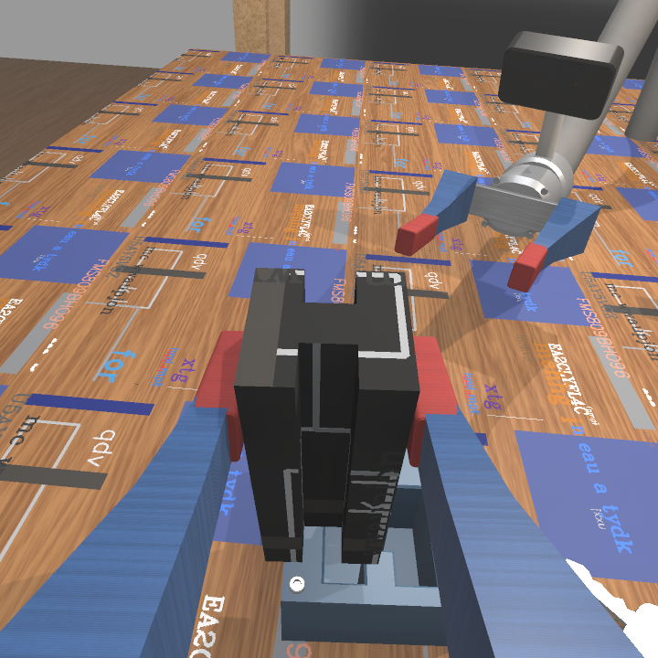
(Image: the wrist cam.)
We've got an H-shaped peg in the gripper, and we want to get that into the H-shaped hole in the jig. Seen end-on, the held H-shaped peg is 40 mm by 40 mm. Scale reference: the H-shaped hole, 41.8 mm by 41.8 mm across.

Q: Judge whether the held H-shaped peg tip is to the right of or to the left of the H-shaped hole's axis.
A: left
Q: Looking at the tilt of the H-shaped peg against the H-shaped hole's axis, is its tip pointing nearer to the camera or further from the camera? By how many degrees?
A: 7.3° further
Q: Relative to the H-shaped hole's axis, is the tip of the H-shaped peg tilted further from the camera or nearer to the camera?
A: further
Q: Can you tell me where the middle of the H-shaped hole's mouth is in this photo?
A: (377,530)
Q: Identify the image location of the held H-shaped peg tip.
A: (323,508)
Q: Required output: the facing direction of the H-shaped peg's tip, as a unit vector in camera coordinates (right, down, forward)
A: [-0.02, 0.69, 0.72]
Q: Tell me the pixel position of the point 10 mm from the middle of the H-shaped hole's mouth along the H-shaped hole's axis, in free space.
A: (380,516)
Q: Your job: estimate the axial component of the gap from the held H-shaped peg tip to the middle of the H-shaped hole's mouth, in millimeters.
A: 13
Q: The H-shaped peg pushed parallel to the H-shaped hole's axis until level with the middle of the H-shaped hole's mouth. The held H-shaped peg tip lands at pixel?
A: (322,528)
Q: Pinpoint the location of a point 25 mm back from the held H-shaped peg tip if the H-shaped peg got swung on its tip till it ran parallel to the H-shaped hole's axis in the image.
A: (326,468)
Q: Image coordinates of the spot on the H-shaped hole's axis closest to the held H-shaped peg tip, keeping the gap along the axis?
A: (381,511)
